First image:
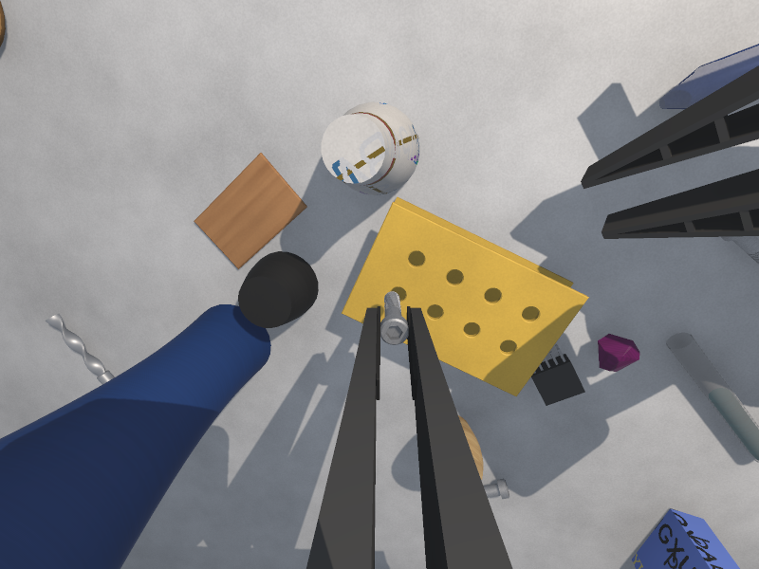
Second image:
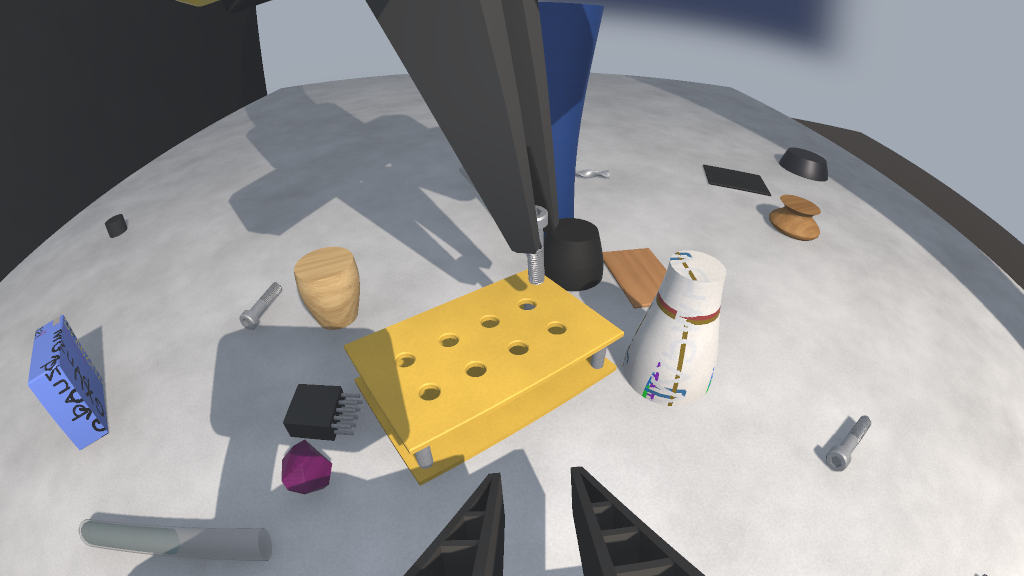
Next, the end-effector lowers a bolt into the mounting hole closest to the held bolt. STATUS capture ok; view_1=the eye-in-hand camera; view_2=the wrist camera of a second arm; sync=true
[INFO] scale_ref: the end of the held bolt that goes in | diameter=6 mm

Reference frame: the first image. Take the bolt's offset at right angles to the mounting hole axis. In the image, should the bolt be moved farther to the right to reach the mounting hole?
Yes
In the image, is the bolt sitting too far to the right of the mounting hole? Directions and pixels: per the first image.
No
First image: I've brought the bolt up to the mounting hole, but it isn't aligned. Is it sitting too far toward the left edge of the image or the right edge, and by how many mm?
The left edge, 2 mm
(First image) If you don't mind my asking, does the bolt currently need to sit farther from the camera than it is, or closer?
farther
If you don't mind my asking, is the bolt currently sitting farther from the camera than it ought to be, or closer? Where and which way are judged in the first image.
closer
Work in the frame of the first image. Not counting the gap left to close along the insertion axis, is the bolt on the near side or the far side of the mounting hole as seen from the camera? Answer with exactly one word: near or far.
near
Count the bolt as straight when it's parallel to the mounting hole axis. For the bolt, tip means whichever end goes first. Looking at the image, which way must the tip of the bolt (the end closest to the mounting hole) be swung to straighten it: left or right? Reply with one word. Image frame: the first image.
right
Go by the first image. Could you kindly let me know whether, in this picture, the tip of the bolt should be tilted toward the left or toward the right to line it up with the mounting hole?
The tip should be tilted toward the right.
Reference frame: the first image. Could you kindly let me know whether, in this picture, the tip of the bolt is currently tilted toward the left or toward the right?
The tip is tilted toward the left.
